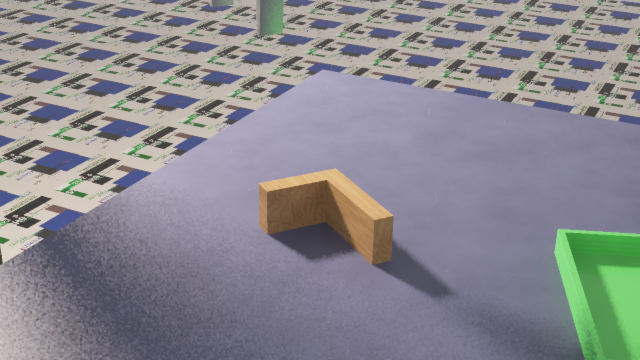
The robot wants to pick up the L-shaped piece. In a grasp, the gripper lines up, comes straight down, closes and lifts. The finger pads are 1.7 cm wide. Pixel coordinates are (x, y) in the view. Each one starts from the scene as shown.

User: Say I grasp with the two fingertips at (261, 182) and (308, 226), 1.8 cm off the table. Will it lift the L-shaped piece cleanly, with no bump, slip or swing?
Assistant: Yes.

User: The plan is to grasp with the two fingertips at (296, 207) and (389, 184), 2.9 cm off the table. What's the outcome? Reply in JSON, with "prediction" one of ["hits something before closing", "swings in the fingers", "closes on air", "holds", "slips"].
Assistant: {"prediction": "holds"}

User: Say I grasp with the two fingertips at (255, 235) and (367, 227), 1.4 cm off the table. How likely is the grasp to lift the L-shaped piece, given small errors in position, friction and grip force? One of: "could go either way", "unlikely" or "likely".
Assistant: unlikely

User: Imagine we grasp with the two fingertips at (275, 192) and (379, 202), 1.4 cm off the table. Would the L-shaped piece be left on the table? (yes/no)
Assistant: yes

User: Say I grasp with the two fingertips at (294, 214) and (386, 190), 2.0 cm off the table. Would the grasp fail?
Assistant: No.

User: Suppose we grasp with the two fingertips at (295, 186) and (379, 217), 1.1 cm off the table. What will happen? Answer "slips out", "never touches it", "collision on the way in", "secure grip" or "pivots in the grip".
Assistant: slips out

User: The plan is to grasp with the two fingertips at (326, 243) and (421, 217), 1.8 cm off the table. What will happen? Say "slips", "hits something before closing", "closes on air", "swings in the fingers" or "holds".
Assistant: holds

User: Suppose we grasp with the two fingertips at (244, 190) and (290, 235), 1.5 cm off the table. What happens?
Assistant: It's held firmly, and lifts cleanly.

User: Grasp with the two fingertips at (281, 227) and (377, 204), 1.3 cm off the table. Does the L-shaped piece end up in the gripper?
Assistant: Yes.
